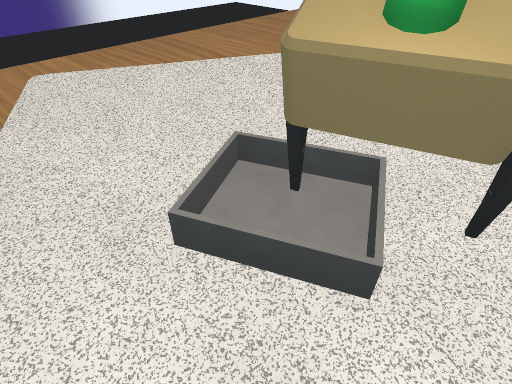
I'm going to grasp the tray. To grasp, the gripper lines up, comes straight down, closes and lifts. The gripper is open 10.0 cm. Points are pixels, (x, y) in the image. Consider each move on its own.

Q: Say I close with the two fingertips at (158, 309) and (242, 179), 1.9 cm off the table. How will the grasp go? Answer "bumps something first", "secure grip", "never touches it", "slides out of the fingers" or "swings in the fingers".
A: secure grip

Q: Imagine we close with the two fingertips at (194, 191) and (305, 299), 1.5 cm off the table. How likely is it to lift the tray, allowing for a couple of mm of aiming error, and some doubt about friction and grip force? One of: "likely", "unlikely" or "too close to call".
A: unlikely

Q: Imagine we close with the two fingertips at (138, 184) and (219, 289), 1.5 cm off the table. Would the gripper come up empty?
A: Yes.

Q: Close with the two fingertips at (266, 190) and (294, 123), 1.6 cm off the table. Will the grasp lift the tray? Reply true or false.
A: true

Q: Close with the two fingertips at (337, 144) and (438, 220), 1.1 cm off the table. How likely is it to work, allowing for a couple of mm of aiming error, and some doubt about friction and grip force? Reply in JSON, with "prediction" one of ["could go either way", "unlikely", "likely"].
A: {"prediction": "unlikely"}

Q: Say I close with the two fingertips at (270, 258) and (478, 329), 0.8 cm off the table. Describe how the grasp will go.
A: A finger hits the tray on the way in.

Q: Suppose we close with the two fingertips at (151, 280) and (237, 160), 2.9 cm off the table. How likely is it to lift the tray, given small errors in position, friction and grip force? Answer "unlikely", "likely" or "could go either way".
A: unlikely

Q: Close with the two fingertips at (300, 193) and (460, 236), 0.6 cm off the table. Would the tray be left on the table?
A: No.

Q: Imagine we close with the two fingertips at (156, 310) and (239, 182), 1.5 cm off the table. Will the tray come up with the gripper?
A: Yes

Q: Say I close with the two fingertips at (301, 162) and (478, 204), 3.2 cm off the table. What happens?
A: The fingers miss it, and close on air.

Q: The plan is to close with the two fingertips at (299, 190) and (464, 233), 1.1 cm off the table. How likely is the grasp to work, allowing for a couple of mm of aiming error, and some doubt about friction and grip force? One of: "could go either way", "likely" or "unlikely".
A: likely
